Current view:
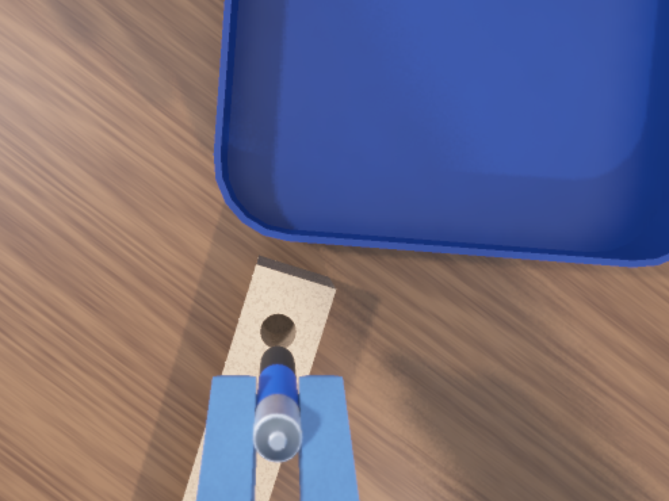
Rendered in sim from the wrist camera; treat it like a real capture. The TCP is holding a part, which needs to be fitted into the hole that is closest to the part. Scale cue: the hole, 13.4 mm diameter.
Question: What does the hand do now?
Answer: It's lined up and straight, so guide it straight in.

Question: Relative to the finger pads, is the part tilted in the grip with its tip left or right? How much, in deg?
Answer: 0.0 degrees
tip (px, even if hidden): (277, 362)
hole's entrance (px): (278, 331)
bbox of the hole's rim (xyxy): [260, 313, 296, 349]
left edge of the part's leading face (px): (261, 362)
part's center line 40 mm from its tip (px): (277, 429)
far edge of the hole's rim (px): (278, 349)
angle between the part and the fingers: 31.1 degrees
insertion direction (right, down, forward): [0.00, -0.04, 1.00]
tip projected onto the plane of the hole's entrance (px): (277, 331)
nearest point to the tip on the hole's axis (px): (278, 362)
